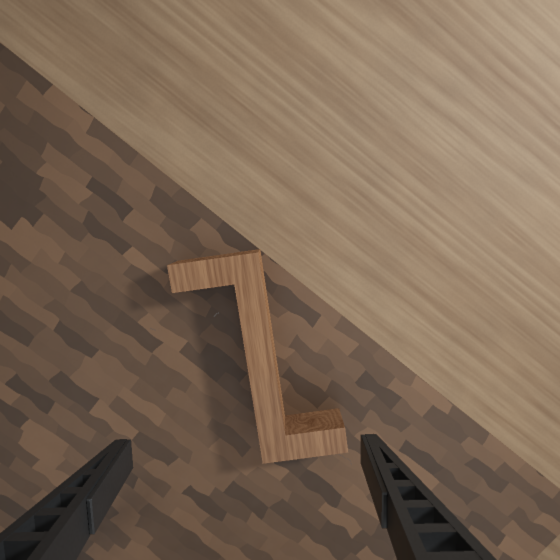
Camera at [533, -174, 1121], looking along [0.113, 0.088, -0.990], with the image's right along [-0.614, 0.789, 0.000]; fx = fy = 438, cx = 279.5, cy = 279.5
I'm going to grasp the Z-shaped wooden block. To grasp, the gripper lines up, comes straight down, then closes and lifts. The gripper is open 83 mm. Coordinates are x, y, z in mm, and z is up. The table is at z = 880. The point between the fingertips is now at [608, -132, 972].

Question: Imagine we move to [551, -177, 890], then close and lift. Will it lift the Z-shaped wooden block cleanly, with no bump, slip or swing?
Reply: No

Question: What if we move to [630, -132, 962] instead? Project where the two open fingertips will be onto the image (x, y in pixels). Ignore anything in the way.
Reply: [107, 482] and [319, 477]

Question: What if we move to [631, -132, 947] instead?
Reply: [120, 462] and [314, 458]
